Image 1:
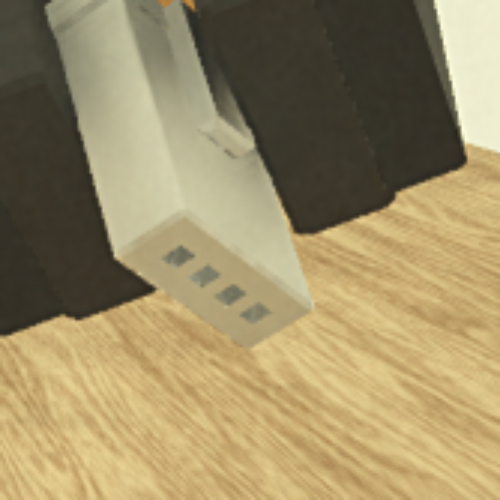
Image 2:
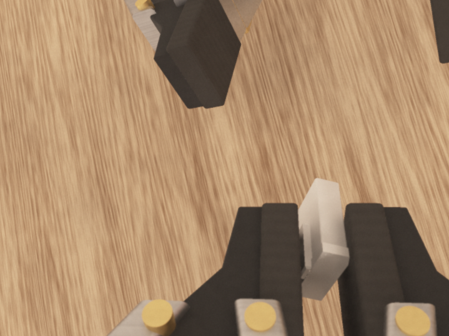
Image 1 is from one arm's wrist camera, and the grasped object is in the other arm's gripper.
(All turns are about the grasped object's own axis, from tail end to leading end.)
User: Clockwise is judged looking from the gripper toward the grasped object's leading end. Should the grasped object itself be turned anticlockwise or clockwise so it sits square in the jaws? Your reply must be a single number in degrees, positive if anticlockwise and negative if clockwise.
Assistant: 19

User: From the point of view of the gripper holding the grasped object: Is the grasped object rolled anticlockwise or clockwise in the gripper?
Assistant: clockwise
